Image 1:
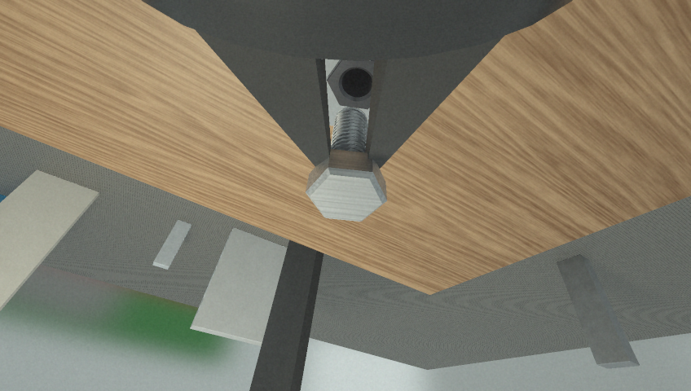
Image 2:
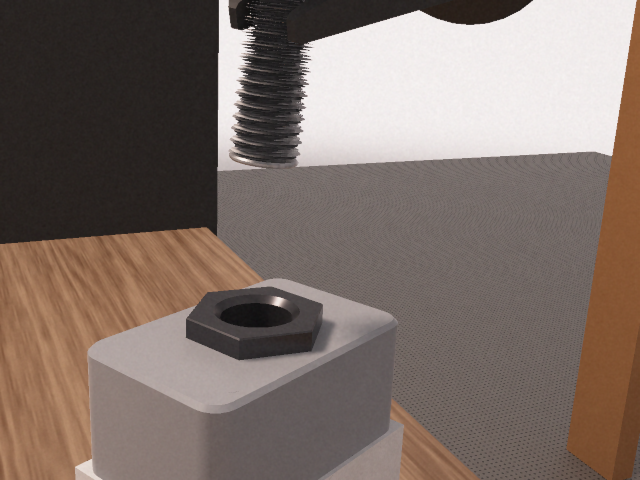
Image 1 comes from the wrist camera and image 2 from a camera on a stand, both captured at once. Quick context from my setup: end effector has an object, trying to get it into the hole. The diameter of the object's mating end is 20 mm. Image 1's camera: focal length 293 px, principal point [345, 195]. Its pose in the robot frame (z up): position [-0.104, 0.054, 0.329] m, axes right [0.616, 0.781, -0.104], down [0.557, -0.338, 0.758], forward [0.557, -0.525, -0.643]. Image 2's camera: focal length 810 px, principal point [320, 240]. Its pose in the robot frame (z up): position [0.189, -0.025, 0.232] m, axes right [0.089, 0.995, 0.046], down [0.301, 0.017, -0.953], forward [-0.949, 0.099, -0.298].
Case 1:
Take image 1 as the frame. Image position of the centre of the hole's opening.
[356, 84]

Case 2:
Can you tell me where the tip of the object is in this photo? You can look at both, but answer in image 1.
[351, 121]

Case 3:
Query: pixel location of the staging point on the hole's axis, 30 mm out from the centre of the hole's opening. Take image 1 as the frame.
[353, 110]

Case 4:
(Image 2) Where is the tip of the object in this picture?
[263, 161]

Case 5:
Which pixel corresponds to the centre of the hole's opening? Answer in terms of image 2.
[256, 310]

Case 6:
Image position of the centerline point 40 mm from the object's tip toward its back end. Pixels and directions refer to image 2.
[281, 12]

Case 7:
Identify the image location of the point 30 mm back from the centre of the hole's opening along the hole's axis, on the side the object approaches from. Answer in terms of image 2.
[259, 210]

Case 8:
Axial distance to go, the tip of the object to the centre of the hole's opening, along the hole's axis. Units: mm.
44 mm

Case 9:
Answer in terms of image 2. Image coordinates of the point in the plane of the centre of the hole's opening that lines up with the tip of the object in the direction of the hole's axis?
[259, 308]

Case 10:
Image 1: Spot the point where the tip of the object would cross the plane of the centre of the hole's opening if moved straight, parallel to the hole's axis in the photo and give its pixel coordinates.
[356, 83]

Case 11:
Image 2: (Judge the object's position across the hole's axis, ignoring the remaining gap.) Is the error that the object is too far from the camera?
Yes

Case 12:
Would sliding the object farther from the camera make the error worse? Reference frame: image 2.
Yes

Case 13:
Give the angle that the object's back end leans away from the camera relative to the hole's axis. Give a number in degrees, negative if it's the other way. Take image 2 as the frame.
1

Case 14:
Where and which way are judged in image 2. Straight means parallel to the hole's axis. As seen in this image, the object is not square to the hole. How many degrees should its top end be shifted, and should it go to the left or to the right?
5 degrees, to the left

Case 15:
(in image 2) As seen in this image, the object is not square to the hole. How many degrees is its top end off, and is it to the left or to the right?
5 degrees, to the right

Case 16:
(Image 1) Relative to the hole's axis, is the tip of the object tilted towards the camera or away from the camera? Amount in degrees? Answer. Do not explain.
Away, 5 degrees

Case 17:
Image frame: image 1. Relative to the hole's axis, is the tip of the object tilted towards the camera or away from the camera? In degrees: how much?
Away, 5 degrees
